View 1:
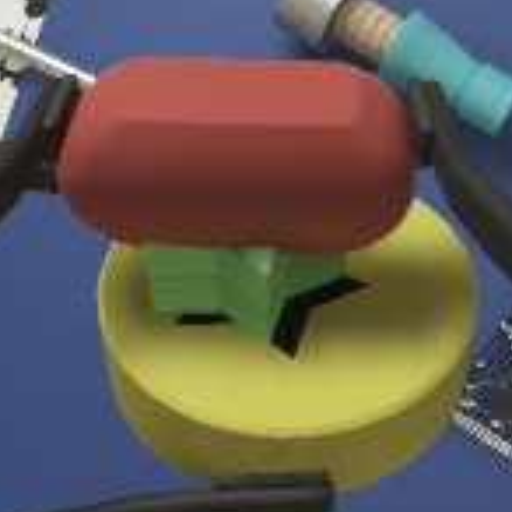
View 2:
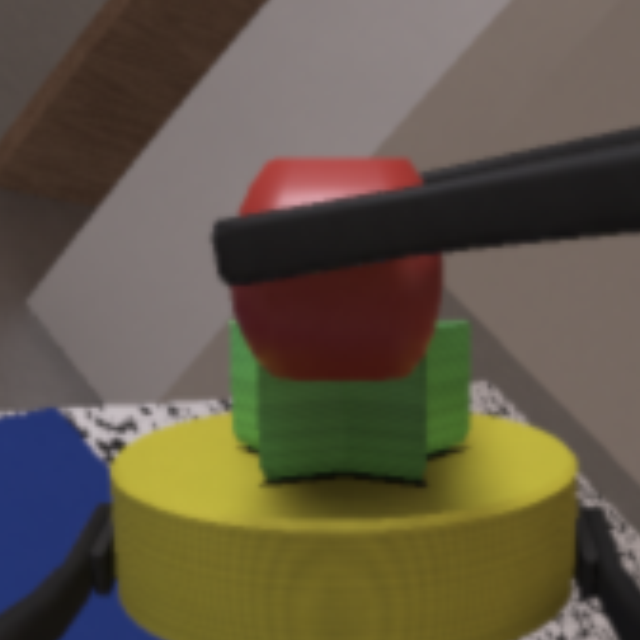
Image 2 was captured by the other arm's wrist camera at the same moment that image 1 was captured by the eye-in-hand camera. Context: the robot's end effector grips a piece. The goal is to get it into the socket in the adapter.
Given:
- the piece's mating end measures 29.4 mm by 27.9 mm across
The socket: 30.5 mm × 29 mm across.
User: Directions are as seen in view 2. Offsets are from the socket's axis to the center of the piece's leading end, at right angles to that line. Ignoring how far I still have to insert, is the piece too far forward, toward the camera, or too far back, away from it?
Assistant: It's too far forward.

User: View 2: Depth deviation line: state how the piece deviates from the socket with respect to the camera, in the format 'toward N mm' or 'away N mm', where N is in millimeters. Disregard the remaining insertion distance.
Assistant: toward 3.3 mm
